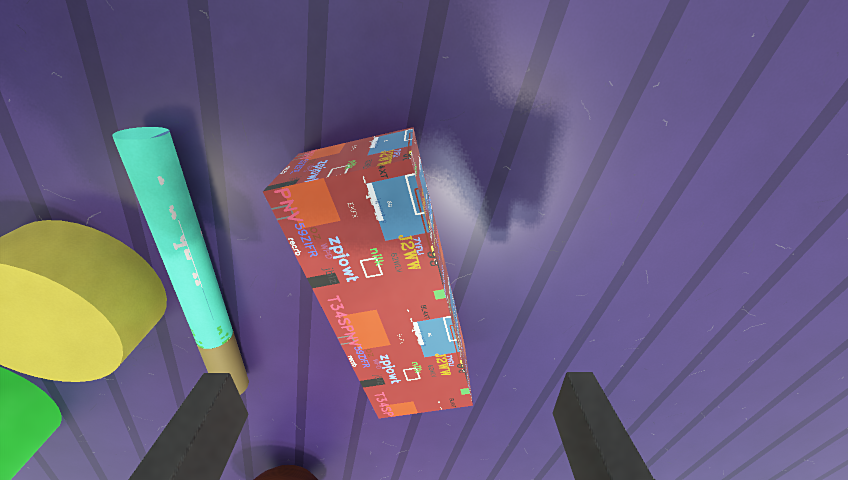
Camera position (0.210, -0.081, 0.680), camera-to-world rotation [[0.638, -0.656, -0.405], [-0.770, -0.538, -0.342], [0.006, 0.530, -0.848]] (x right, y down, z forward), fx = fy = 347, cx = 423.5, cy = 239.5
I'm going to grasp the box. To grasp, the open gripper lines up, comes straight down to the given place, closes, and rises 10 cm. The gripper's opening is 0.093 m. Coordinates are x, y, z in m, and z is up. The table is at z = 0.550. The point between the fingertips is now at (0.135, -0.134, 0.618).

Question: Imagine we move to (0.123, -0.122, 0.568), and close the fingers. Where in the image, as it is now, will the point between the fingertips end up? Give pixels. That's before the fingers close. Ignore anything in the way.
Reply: (366, 287)

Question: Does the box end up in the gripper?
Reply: Yes

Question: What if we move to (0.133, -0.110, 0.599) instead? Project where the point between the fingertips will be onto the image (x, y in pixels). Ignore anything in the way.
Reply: (337, 313)

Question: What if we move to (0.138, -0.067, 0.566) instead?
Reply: (260, 179)

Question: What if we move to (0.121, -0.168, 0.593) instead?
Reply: (447, 387)
